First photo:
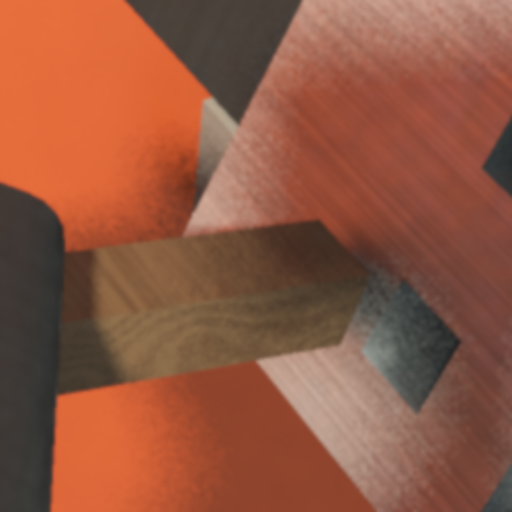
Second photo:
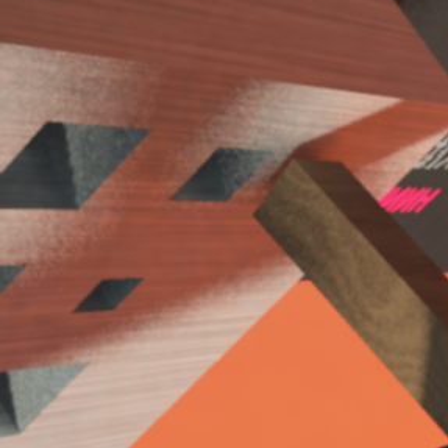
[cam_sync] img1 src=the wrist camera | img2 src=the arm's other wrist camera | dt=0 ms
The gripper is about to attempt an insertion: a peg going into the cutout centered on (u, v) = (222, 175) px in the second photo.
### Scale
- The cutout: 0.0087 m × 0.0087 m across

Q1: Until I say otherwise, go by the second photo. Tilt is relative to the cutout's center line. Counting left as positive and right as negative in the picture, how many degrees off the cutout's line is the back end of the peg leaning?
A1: -7.0°
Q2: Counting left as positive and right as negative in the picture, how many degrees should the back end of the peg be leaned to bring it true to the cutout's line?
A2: 7.0°
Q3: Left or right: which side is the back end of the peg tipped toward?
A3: Right
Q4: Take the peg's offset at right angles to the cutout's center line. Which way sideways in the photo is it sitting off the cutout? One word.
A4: right
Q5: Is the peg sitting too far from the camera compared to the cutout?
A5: Yes
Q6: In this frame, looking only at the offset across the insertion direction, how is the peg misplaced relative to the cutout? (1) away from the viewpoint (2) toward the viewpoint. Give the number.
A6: 1
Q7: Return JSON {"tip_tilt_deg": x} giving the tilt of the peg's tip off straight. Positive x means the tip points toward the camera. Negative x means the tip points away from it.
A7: {"tip_tilt_deg": -4.4}
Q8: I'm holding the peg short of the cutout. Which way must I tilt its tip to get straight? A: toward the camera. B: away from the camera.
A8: A
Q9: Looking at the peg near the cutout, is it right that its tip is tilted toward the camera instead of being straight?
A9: No
